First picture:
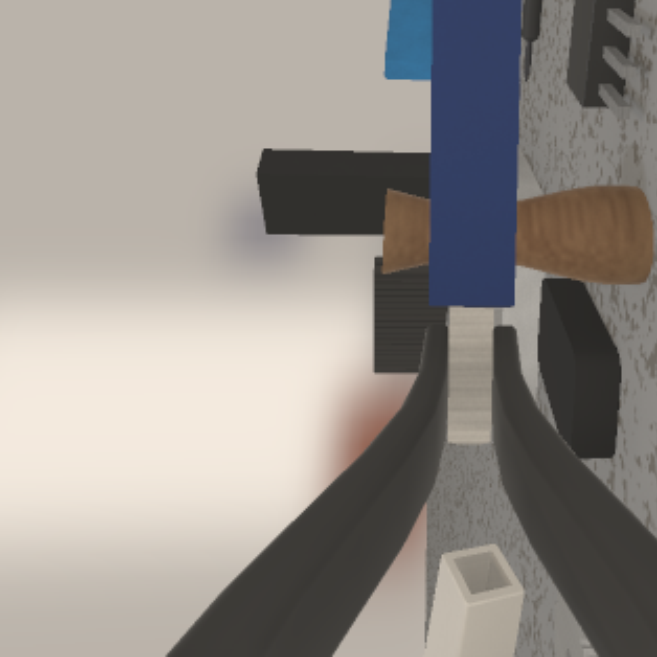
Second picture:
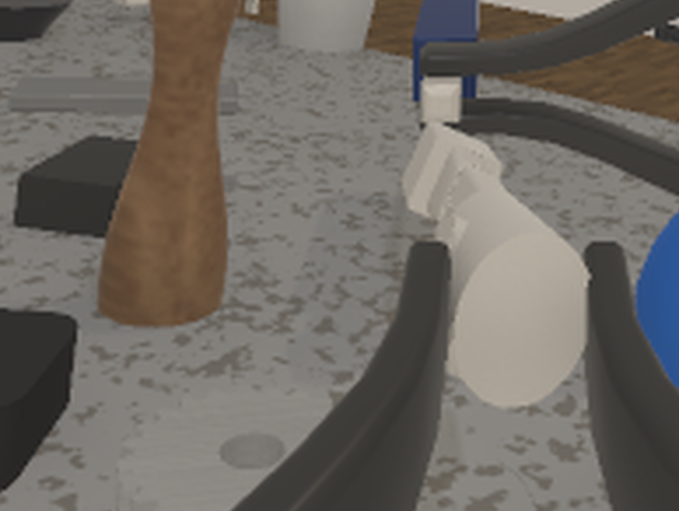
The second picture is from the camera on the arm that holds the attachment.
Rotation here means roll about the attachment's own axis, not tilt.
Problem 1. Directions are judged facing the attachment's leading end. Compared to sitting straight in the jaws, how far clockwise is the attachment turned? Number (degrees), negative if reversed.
-24
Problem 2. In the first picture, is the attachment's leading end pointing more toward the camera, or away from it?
Toward
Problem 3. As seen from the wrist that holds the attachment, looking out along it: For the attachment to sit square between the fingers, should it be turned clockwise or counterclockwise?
Counterclockwise
